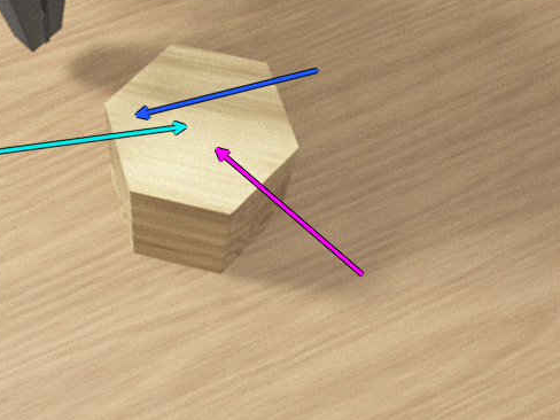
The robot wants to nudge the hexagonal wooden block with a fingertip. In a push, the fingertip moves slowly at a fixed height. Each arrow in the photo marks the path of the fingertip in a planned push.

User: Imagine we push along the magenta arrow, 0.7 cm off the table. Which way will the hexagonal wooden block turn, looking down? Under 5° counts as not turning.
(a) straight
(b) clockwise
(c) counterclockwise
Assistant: c
